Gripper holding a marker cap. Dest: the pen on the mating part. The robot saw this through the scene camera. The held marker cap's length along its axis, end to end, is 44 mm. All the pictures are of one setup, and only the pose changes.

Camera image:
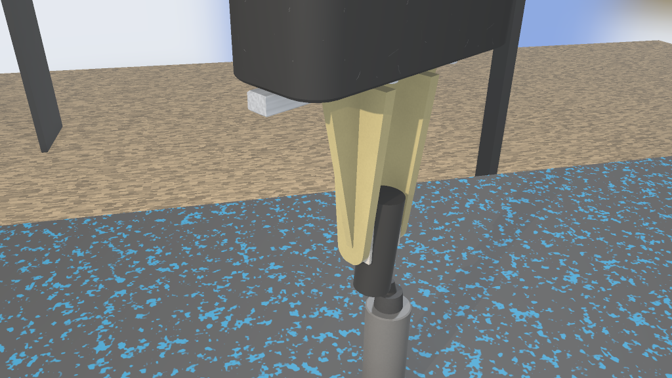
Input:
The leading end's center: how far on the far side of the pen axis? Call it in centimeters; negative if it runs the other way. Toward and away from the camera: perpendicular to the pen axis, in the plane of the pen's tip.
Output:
-0.54
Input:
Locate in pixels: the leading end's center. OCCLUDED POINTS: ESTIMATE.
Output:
(371, 285)

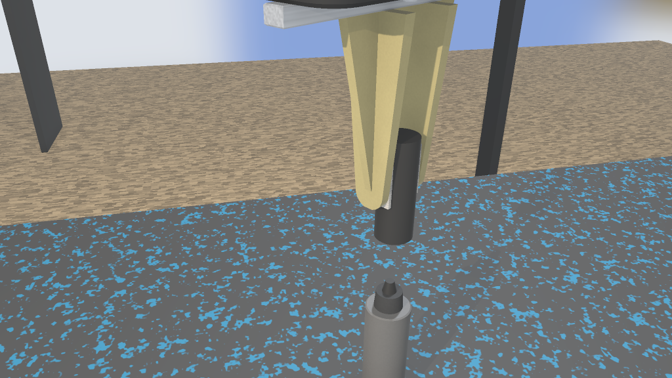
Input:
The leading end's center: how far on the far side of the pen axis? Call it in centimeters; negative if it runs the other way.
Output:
0.00
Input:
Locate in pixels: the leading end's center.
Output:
(393, 234)

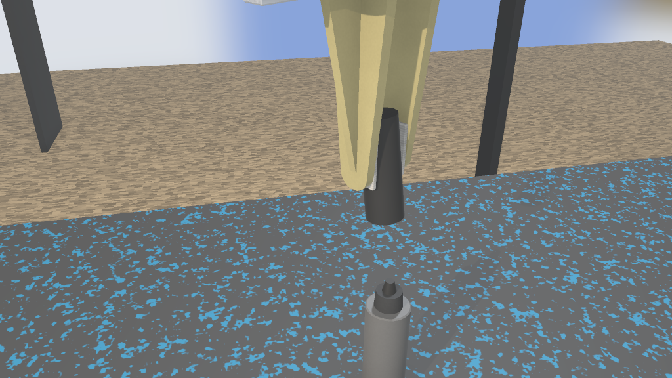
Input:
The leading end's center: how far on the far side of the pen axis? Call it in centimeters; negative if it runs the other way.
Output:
+0.25
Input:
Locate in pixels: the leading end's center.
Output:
(385, 216)

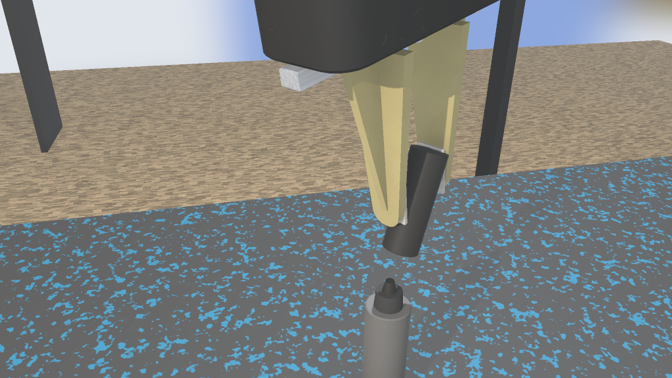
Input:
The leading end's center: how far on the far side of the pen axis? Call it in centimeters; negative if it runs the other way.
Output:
+0.35
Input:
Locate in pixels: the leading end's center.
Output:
(400, 249)

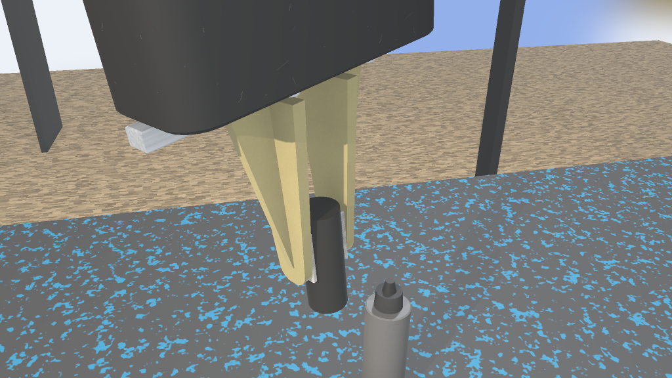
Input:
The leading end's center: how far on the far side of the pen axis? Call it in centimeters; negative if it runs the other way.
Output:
-1.94
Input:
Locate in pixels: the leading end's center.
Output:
(328, 300)

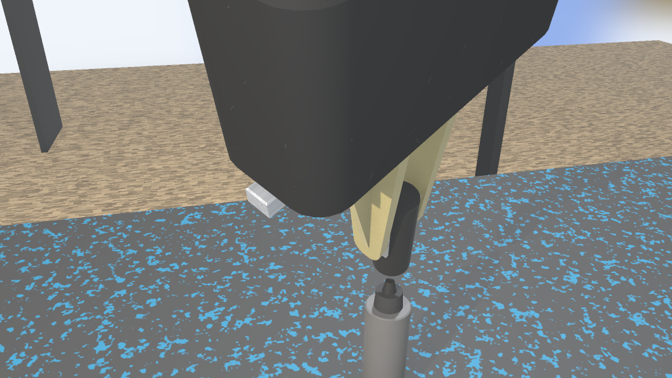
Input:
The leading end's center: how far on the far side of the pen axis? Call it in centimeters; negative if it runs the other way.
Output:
+0.20
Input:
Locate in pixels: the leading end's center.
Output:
(391, 260)
